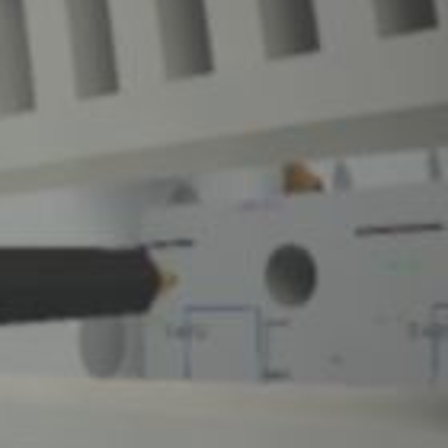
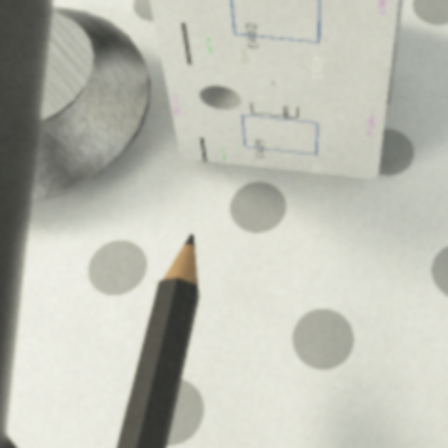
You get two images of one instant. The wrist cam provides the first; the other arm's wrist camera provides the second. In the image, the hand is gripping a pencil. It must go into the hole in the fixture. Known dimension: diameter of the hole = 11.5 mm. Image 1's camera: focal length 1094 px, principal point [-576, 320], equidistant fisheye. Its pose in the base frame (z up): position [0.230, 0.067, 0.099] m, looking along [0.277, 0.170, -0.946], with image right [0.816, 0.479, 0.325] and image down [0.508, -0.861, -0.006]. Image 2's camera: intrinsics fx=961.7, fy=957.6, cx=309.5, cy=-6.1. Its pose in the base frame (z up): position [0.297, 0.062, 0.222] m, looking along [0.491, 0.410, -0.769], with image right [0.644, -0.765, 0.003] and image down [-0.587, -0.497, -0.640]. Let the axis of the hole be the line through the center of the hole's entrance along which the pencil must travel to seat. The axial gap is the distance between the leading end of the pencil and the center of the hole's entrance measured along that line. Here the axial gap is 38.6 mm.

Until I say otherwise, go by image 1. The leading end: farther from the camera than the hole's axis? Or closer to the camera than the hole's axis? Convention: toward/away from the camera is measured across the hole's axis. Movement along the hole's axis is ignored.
Farther
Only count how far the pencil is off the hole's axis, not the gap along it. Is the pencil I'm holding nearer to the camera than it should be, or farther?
It's farther than it should be.
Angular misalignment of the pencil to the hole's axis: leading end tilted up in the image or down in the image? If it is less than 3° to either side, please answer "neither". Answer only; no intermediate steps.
neither
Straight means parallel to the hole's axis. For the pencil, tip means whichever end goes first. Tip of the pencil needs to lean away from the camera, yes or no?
No
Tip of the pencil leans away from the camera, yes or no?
Yes
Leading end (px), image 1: [174, 279]
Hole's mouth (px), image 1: [290, 275]
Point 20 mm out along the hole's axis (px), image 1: [242, 277]
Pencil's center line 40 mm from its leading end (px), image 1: [38, 284]
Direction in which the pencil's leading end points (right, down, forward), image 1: [0.92, -0.04, 0.40]
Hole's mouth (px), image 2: [220, 97]
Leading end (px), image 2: [192, 234]
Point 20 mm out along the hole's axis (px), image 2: [206, 162]
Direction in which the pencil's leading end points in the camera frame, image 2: [0.12, -0.71, 0.69]
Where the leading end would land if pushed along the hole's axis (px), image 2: [220, 103]
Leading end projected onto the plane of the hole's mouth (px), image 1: [277, 275]
